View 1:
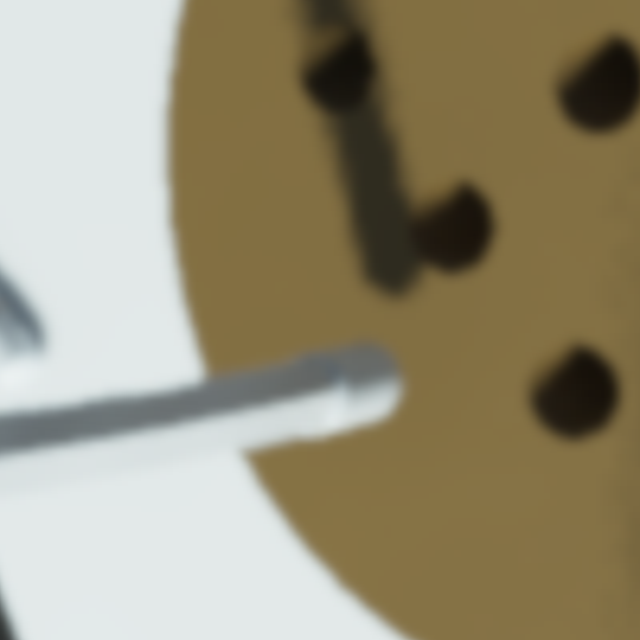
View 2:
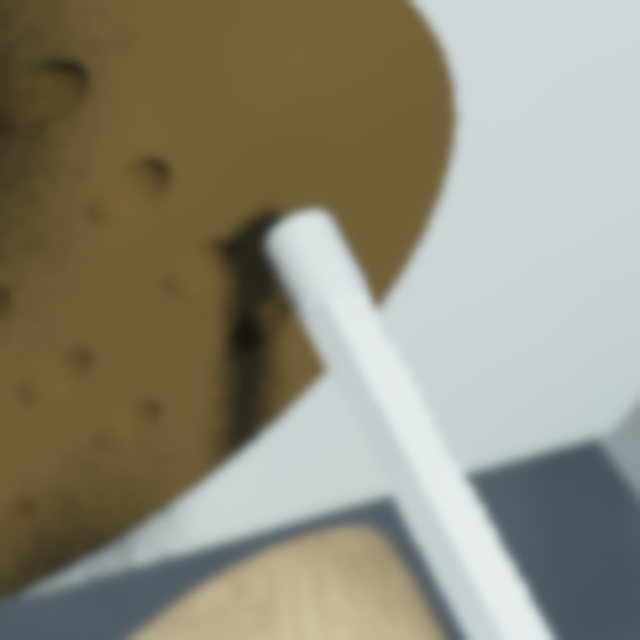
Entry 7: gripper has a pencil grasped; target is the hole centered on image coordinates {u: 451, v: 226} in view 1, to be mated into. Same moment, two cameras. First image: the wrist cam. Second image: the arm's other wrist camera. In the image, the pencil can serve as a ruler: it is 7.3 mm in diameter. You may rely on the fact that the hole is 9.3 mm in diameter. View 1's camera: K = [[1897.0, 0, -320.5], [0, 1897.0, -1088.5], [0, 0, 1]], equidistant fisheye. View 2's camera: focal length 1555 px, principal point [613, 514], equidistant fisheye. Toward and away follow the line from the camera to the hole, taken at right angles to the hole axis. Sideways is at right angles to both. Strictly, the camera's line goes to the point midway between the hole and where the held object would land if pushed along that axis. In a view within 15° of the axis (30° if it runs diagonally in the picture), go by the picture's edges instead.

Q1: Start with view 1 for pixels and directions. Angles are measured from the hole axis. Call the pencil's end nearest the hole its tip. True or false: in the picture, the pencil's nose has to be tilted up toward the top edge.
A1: True
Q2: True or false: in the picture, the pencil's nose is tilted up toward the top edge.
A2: False
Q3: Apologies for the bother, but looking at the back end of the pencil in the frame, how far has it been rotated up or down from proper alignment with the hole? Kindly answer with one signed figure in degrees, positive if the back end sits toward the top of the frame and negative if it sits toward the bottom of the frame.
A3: +4°
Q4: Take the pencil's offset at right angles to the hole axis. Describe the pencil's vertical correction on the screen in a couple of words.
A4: Move it up
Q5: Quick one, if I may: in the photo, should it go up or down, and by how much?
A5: Up, 11.5 mm
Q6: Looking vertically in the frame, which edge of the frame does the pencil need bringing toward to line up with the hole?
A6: The top edge
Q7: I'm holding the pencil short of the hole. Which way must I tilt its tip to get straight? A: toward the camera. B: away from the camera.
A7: A
